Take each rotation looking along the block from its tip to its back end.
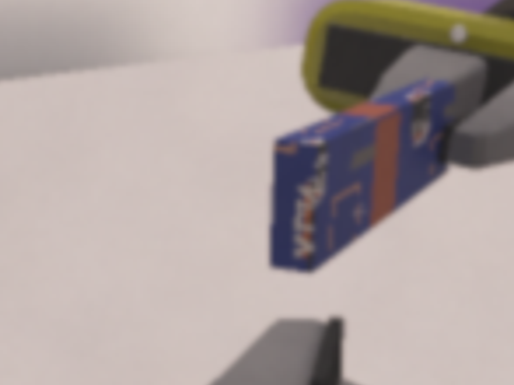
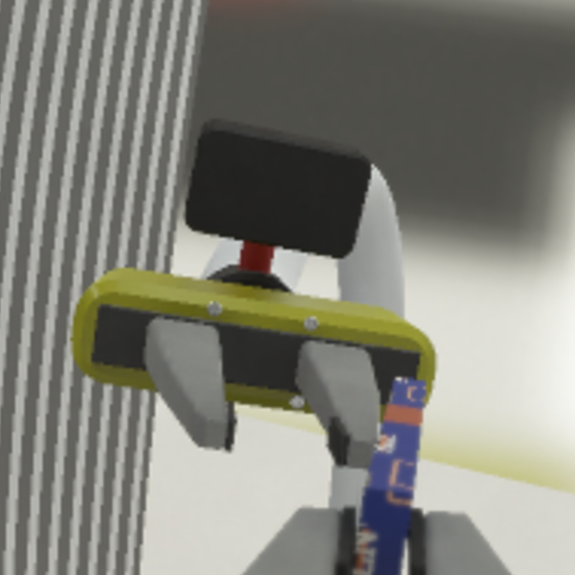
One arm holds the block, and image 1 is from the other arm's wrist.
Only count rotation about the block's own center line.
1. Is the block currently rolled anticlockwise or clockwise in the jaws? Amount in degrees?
anticlockwise, 6°

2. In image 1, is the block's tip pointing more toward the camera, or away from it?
toward

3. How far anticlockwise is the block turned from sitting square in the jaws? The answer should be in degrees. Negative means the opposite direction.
6
